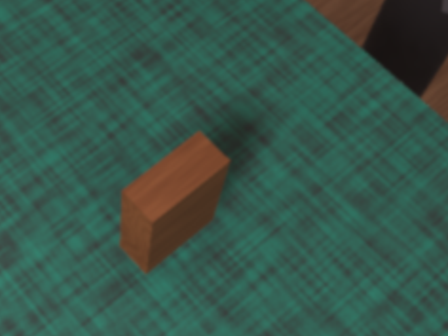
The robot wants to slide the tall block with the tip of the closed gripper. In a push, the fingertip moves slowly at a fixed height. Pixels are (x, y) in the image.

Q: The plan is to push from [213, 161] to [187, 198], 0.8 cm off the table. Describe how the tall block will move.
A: It slides along with almost no turn.
